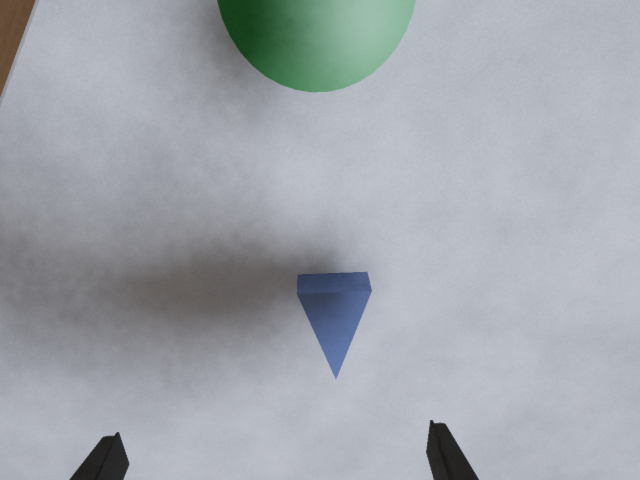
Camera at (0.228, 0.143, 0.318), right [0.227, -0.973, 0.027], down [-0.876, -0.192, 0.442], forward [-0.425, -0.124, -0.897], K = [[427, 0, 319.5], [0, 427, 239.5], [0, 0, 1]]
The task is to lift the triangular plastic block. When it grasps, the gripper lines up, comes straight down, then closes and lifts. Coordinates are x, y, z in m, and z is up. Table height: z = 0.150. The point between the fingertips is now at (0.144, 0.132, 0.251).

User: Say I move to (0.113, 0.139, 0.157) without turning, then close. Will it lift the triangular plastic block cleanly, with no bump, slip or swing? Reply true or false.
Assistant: false

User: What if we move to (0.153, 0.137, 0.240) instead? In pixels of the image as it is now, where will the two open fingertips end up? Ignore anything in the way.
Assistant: (123, 382) and (410, 371)

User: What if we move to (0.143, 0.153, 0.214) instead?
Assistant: (101, 333) and (331, 325)
